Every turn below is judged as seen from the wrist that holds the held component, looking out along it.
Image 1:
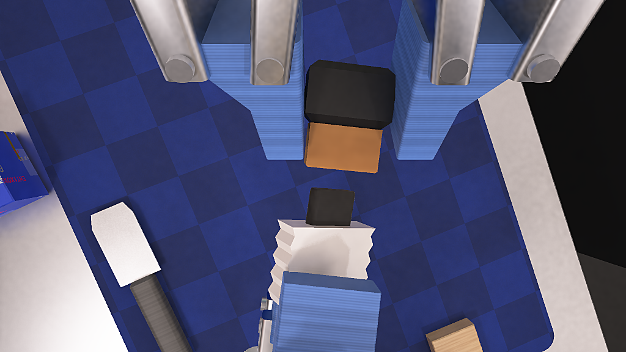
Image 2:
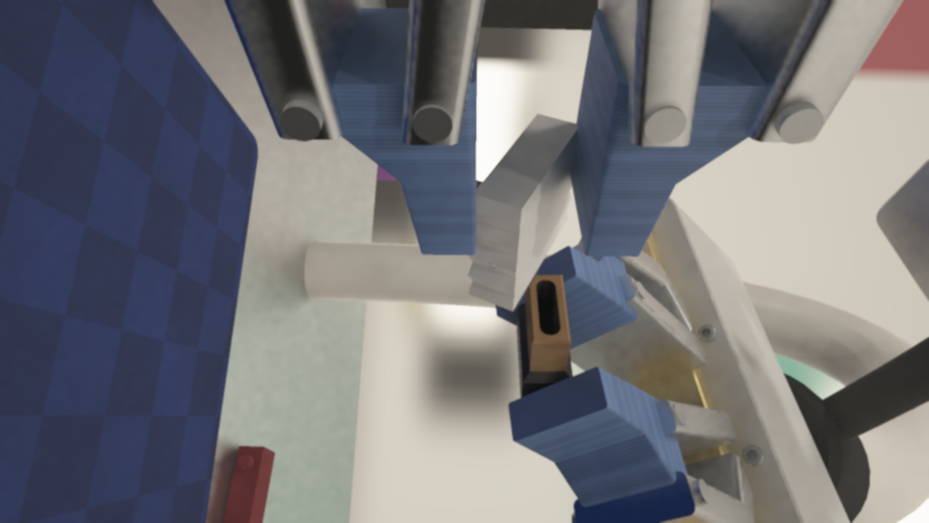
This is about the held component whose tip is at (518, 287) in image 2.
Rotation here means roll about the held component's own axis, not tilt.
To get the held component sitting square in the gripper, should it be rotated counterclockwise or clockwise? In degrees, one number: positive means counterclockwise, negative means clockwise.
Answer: +26.5

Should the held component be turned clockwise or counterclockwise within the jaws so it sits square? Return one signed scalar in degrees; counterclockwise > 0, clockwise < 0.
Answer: +26.5
